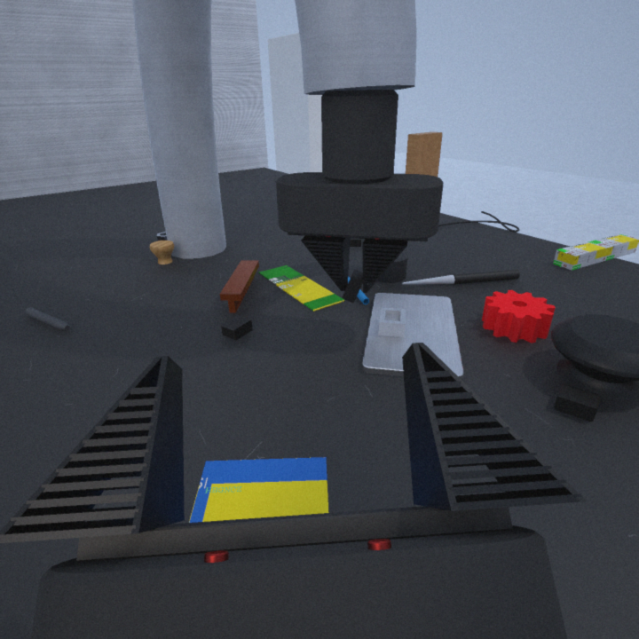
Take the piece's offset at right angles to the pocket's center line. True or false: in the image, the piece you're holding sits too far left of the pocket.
True

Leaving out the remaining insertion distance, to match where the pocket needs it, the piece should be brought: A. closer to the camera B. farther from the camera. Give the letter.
A

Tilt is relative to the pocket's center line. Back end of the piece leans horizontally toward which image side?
Right

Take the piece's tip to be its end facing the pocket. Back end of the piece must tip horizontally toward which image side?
Left

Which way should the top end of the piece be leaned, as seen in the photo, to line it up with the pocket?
Left
